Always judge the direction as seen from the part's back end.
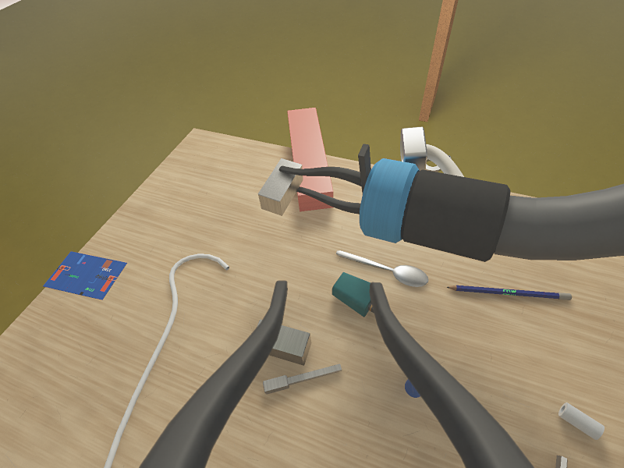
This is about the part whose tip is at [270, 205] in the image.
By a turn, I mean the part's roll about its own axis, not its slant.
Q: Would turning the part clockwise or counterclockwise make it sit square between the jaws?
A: clockwise
